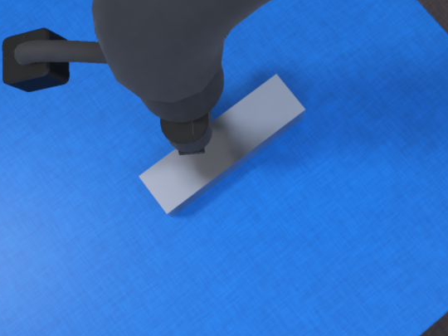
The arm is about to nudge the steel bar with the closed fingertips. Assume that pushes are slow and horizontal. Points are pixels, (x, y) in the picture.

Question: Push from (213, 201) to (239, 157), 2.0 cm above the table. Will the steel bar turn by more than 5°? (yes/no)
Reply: no
